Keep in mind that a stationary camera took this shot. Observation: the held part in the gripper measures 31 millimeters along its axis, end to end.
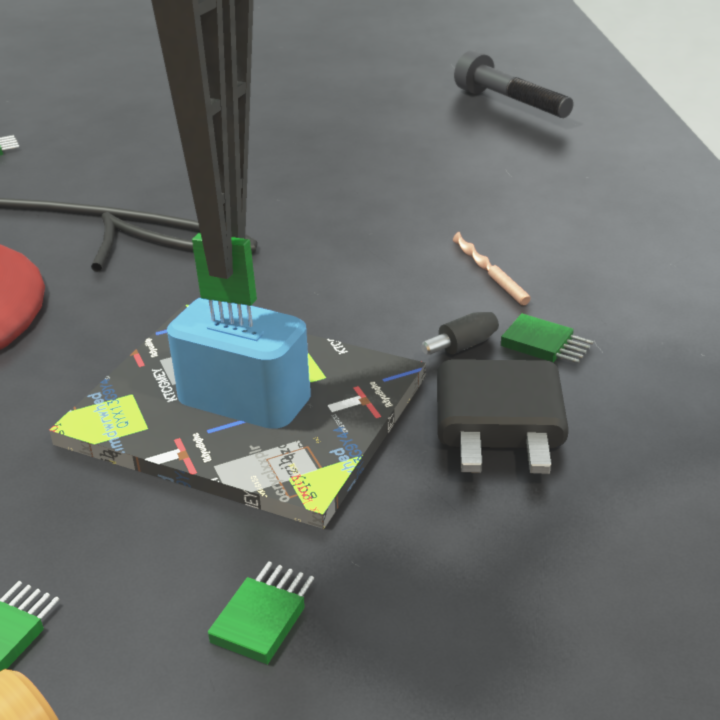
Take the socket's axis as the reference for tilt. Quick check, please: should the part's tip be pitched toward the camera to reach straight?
No
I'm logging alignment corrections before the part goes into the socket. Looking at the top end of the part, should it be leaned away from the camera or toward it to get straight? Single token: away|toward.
toward
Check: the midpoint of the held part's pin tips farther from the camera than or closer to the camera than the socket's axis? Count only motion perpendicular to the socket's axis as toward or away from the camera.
Farther
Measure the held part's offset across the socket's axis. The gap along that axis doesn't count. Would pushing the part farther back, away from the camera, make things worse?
Yes
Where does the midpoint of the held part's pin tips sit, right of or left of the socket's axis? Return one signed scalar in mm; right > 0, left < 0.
-1
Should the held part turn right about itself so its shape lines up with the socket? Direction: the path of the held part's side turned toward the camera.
No
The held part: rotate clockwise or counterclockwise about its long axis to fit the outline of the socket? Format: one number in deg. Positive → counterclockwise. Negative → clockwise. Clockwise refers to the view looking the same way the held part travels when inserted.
-4
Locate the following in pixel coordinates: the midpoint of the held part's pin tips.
(232, 323)
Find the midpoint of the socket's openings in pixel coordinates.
(235, 328)
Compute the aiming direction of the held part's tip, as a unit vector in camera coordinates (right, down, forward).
[0.05, 0.84, 0.54]
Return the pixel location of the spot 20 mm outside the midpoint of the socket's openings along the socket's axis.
(229, 277)
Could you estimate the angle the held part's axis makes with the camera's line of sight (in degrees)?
60°
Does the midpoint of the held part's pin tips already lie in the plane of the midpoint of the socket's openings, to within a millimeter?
Yes
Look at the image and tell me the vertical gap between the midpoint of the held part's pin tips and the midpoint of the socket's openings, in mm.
0 mm
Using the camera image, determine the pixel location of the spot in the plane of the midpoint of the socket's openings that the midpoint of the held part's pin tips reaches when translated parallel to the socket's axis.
(232, 324)
